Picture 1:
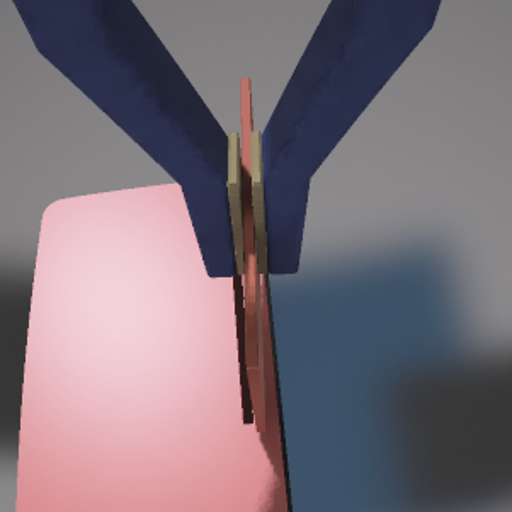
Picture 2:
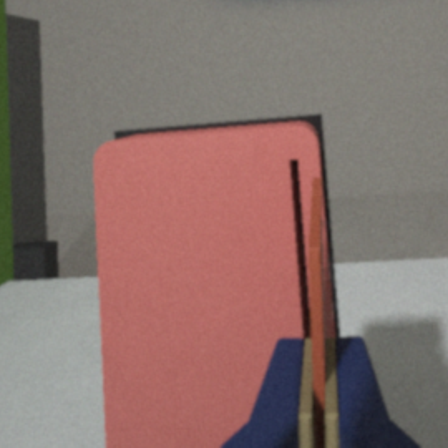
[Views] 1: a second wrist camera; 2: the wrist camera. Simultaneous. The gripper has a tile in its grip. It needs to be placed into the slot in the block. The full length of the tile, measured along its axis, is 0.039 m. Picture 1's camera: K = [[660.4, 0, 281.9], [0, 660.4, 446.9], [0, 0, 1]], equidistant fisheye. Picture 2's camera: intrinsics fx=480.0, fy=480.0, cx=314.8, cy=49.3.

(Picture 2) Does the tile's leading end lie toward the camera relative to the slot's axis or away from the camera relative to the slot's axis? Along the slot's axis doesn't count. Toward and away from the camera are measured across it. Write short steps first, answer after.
Picture 2: leading end at (321, 308), slot at (303, 288)
Picture 1: leading end at (256, 297), slot at (239, 299)
Let g be the gap along the axis, d the offset away from picture 2's camera, and s the offset to the right in picture 2
s ≈ 4.8 mm
In picture 2 it looks 4.1 mm out along the axis: 0.37 g + 0.93 d - 0.04 s = 4.1
In picture 1 it looks 0.0 mm out along the axis: 0.56 g - 0.81 d - 0.15 s = 0.0
Solving: g = 5.1 mm, d = 2.6 mm
Answer: Away
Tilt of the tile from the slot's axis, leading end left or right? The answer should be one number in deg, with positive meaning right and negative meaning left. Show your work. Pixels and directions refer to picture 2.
Leading end at (321, 308)
30 mm back along its center line: (321, 399)
If it were straight, that would be at (320, 380)
The difference has a component of 1.9 px right
At about 5.28 px/mm, that's 1.9 / 5.28 = 0.4 mm
Its rear end leans asin(0.4 / 30) = 1° that way, so its leading end points left
Answer: -1
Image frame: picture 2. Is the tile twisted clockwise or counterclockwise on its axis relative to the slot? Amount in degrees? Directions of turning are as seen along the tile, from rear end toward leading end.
Clockwise, 3°
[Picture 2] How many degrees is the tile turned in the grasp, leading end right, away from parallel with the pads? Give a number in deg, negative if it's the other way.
0
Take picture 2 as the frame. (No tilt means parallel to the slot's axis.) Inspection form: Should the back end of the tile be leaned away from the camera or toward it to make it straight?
The back end should be leaned 7° toward the camera.
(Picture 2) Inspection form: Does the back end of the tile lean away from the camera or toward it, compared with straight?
The back end leans 7° away from the camera.
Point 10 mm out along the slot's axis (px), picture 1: (236, 275)
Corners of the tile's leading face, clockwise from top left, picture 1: (249, 187), (257, 187), (265, 428), (256, 429)
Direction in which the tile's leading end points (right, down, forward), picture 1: [0.01, 0.25, 0.97]
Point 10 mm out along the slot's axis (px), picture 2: (302, 305)
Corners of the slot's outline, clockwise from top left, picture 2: (289, 161), (298, 160), (318, 420), (309, 421)
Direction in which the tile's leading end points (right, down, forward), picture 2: [0.01, -0.04, 1.00]
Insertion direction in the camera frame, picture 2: [0.02, 0.08, 1.00]
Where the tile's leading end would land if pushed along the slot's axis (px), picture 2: (321, 299)
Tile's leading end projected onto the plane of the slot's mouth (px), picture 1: (257, 308)
